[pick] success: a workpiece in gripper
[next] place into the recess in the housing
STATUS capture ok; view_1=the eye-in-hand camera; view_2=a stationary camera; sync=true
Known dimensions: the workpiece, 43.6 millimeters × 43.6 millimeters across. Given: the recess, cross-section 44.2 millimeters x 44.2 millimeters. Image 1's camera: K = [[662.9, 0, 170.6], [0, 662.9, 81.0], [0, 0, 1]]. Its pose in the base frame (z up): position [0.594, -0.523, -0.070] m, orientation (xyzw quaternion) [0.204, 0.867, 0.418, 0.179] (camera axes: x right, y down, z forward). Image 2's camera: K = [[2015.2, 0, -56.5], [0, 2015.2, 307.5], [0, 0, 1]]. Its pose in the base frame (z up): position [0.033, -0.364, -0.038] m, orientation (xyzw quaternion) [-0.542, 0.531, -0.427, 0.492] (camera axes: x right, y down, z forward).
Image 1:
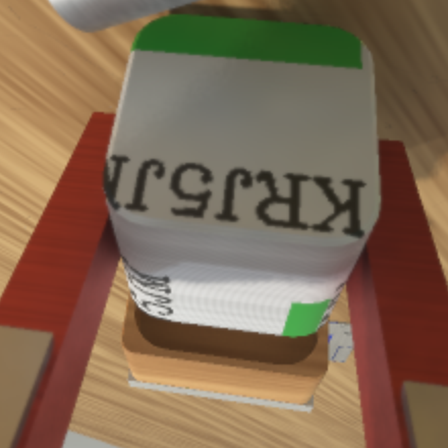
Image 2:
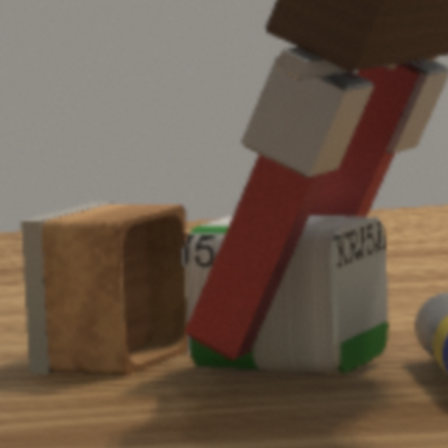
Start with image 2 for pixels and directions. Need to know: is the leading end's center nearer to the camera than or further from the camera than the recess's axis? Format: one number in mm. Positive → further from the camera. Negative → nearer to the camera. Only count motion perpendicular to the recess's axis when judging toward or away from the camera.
0
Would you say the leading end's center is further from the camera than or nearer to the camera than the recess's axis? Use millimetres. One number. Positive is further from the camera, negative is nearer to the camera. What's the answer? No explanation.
0
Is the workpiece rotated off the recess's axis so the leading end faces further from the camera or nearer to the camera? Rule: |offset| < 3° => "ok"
ok
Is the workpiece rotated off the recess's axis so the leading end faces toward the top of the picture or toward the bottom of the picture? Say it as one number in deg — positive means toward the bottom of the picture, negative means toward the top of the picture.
0.2
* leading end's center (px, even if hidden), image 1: [234, 231]
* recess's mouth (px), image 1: [230, 265]
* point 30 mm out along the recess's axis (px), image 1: [235, 213]
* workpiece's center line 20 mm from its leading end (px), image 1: [238, 190]
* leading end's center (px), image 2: [214, 290]
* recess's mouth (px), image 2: [156, 288]
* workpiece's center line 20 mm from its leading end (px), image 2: [274, 291]
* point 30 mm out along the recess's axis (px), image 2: [243, 290]
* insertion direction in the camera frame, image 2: [-0.84, -0.03, 0.54]
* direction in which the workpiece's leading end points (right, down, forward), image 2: [-0.84, -0.03, 0.54]
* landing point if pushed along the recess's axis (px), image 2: [155, 288]
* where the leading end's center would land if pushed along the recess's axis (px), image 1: [231, 265]
